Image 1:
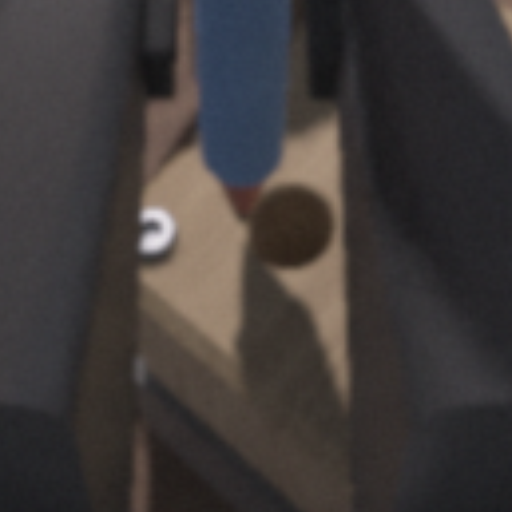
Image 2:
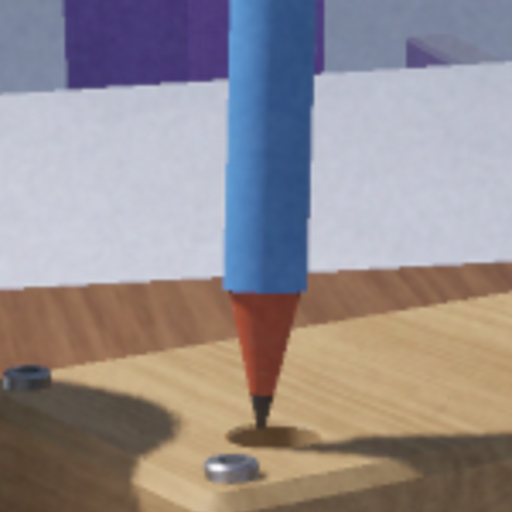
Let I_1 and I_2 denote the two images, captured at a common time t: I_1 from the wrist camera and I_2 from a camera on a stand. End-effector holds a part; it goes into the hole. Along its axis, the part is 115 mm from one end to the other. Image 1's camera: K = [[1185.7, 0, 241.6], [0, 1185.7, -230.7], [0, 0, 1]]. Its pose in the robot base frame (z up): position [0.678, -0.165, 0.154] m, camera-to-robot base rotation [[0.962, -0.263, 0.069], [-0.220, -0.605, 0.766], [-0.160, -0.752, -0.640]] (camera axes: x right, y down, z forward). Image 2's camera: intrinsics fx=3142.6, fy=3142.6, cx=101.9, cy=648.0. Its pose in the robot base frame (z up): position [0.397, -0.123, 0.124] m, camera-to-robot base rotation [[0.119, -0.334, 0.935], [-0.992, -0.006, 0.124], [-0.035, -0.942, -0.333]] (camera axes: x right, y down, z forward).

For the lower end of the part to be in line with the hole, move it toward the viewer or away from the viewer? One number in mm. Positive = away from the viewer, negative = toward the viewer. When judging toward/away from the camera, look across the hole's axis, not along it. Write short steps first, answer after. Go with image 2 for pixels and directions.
Image 2: bottom at (261, 428), hole at (275, 435)
Image 1: bottom at (242, 220), hole at (290, 225)
Let g be the gap along the axis, d the offset away from image 2's camera, and s the offset to the right in image 2
s ≈ -1.3 mm
In image 2 it looks 0.6 mm out along the axis: 0.96 g + 0.27 d = 0.6
In image 1 it looks -4.4 mm across the axis (right is positive): 1.0 d + 0.09 s = -4.4
Solving: g = 1.8 mm, d = -4.3 mm
=> +4.3
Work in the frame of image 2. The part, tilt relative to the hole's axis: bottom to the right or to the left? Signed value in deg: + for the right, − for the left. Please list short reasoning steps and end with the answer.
Bottom at (261, 428)
30 mm back along its center line: (270, 95)
If it were straight, that would be at (254, 100)
The difference has a component of 16.0 px to the right
At about 11.26 px/mm, that's 16.0 / 11.26 = 1.4 mm
Its back end leans asin(1.4 / 30) = 3° that way, so its bottom points to the left
=> -3
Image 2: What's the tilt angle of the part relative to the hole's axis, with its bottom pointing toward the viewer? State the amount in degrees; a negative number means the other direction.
+9
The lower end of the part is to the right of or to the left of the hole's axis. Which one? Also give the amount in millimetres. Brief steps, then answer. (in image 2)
Bottom at (261, 428), hole at (275, 435)
Gap along the axis ≈ 1.9 mm
Pushed straight in, it lands at (261, 448)
Its miss has a component of 14.0 px to the left
Scale that way ≈ 10.86 px/mm
Offset = 14.0 / 10.86 = 1.3 mm
=> 1.3 mm left
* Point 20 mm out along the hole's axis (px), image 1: (260, 111)
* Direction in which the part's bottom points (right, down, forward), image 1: [0.00, 0.76, 0.65]
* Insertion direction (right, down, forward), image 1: [0.16, 0.75, 0.64]
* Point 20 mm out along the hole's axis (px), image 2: (271, 222)
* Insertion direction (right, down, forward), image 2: [0.04, 0.94, 0.33]
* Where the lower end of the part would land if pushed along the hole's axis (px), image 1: (245, 230)
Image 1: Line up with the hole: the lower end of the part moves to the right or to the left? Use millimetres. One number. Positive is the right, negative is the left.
+4.4
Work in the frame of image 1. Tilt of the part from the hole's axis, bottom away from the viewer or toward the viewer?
Away
